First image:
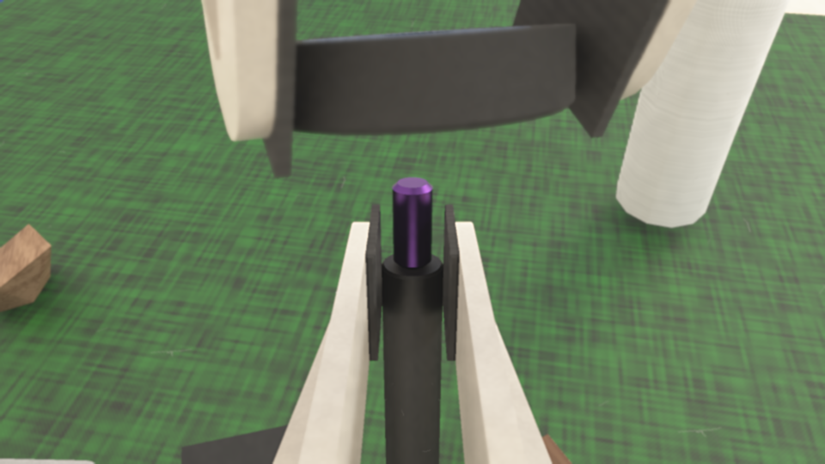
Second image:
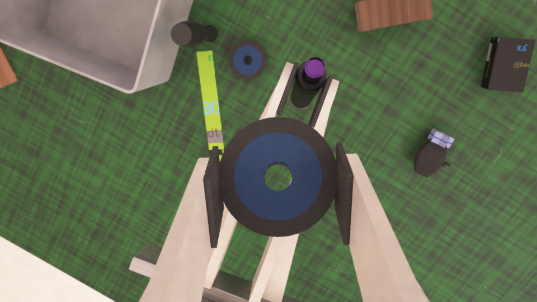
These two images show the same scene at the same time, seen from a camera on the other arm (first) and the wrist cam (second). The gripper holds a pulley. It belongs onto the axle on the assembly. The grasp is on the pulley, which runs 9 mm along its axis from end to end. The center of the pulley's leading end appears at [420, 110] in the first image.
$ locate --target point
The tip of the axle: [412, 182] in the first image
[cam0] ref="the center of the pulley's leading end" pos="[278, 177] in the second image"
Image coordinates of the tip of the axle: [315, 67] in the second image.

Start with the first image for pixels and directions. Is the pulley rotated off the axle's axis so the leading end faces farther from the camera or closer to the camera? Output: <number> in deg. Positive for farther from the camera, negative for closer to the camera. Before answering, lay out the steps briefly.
If it were straight, the pulley would be seen about 76° from end-on
It's seen about 83° from end-on
Its back end leans 83 - 76 = 7° farther from the camera, so its leading end points closer to the camera
So: -7
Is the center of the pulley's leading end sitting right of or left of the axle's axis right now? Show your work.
Leading end at [420, 110], axle at [412, 182]
Gap along the axis ≈ 25.9 mm
Pushed straight on, it lands at [419, 290]
Its miss has a component of 7.0 px right
Scale that way ≈ 5.77 px/mm
Offset = 7.0 / 5.77 = 1.2 mm
So: right
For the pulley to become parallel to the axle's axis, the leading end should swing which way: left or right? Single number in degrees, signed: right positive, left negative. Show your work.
Leading end at [420, 110]
10 mm back along its center line: [415, 27]
If it were straight, that would be at [420, 27]
The difference has a component of 5.1 px left
At about 8.3 px/mm, that's 5.1 / 8.3 = 0.6 mm
Its back end leans asin(0.6 / 10) = 3° that way, so its leading end points right
So: -3
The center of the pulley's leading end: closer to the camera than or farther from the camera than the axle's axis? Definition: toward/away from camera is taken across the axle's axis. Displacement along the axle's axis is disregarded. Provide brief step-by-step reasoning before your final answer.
Leading end at [420, 110], axle at [412, 182]
Gap along the axis ≈ 25.9 mm
Pushed straight on, it lands at [419, 290]
Its miss has a component of 104.3 px closer to the camera
Scale that way ≈ 2.35 px/mm
Offset = 104.3 / 2.35 = 44.4 mm
So: closer
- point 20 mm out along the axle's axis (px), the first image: [412, 84]
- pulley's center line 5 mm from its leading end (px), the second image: [278, 176]
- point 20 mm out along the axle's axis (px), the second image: [320, 56]
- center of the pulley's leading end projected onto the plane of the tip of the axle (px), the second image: [278, 173]
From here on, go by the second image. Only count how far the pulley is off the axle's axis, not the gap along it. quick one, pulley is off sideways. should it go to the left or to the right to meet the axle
to the right
